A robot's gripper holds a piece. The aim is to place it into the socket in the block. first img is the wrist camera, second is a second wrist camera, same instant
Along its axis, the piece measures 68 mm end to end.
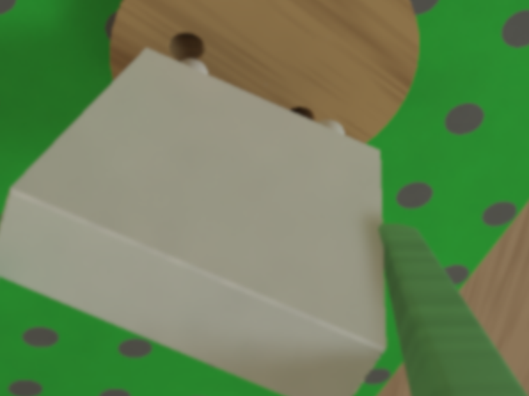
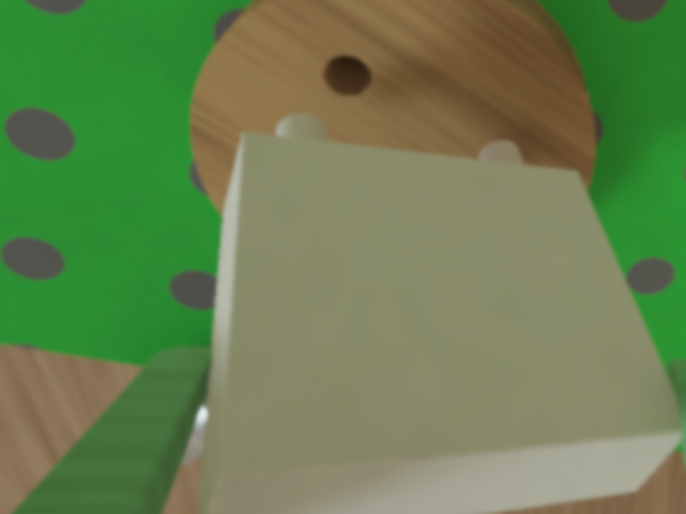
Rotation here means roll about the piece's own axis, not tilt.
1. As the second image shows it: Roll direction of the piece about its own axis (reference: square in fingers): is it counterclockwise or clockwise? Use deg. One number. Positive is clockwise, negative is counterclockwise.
15.4
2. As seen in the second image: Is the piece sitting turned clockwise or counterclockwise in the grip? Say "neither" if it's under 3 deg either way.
clockwise
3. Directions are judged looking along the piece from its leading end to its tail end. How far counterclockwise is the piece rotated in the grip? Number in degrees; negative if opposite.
15.4
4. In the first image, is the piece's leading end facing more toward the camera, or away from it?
away
